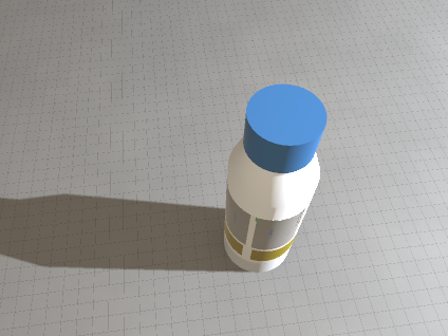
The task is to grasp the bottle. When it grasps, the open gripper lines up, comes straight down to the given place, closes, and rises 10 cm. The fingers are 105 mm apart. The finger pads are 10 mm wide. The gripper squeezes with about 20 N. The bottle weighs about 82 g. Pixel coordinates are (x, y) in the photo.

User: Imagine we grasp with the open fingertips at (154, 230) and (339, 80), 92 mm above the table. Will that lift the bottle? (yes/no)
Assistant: yes
